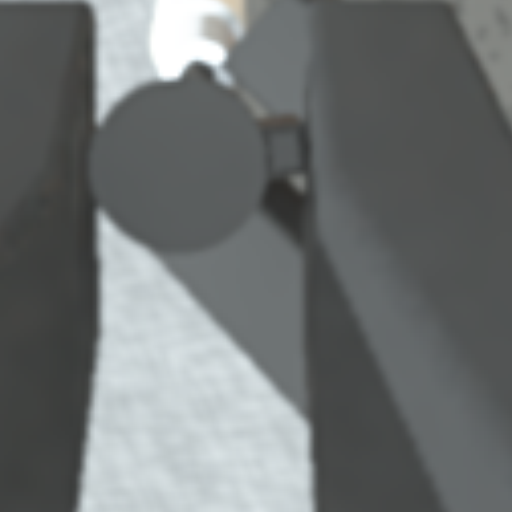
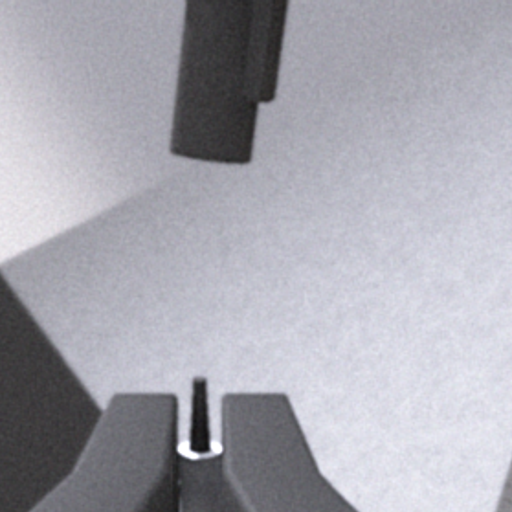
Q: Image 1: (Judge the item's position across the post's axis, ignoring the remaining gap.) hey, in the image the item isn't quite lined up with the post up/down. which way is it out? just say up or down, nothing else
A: up

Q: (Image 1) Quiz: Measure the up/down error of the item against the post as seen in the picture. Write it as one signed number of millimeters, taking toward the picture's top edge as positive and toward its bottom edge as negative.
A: +1.9 mm

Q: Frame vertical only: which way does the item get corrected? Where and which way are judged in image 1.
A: Toward the bottom

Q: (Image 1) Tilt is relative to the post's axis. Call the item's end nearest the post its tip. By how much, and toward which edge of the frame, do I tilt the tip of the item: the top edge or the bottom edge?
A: 10.1° toward the top edge

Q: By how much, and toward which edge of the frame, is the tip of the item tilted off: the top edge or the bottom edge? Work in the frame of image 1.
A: 10.1° toward the bottom edge
